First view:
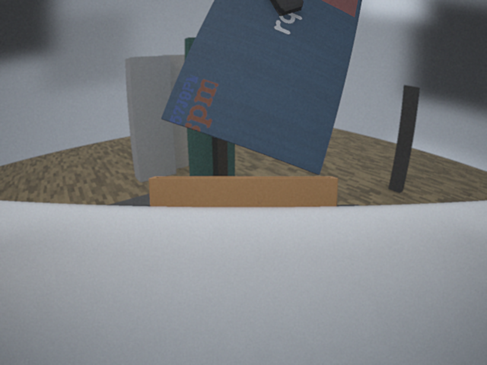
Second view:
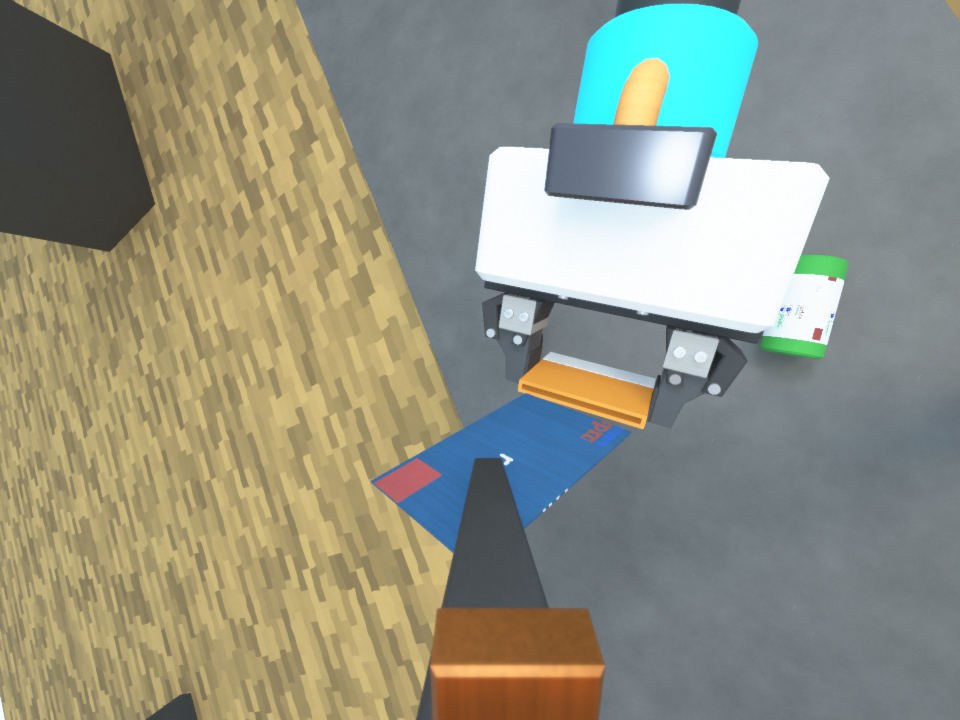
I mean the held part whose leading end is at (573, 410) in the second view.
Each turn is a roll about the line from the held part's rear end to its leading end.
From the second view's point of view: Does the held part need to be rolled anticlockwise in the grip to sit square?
Yes
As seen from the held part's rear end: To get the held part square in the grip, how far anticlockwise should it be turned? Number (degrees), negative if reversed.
+1.7
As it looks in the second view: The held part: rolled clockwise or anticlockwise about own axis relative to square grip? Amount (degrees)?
Clockwise, 1.7°
